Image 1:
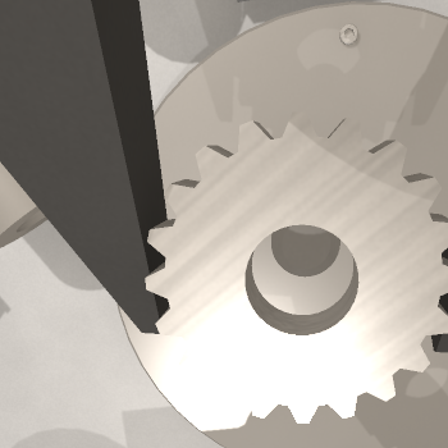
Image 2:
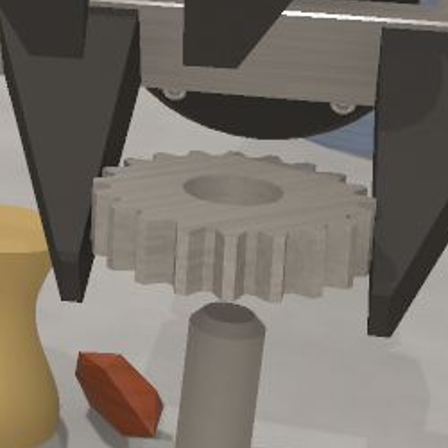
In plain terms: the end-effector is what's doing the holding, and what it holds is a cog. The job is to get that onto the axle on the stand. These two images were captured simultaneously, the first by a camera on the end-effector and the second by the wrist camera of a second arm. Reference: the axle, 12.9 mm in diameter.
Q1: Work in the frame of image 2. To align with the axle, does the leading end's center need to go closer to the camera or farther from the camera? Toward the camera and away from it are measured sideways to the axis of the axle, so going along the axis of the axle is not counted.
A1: Farther

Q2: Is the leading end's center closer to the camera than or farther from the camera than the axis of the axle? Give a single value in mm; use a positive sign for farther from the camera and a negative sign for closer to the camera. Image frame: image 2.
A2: -1.4

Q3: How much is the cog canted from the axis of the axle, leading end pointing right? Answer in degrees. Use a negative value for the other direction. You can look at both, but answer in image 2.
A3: 3

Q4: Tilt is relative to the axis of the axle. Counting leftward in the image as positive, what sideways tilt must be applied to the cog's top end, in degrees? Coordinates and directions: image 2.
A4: -3°
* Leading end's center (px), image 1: (302, 266)
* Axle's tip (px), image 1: (306, 244)
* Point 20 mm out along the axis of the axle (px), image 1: (312, 269)
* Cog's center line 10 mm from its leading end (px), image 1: (301, 281)
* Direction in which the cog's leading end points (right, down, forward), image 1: [0.06, -0.32, 0.95]
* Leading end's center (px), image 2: (229, 248)
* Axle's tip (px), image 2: (228, 312)
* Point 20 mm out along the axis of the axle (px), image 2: (242, 199)
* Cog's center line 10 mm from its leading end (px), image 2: (233, 190)
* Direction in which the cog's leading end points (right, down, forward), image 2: [-0.04, 0.98, 0.18]
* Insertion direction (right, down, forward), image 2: [-0.09, 0.98, 0.19]
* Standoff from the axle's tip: 11.7 mm
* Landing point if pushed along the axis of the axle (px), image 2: (221, 314)
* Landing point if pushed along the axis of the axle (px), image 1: (299, 252)
